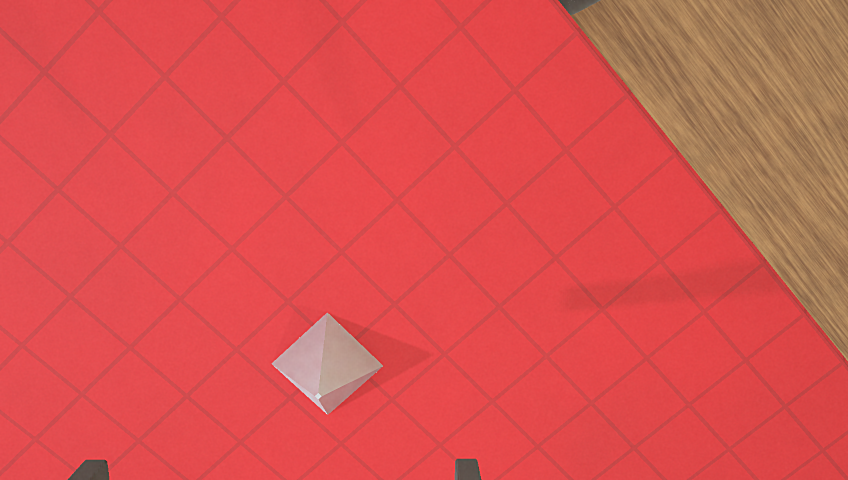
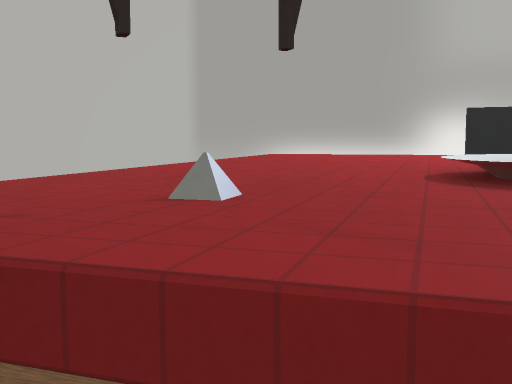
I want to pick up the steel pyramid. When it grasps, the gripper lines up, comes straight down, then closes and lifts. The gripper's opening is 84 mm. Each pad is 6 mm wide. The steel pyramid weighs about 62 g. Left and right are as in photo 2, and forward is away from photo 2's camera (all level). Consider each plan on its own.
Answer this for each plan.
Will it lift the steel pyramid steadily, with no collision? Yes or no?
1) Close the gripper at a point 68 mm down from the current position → No
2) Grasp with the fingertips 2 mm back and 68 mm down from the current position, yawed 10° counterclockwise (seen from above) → No
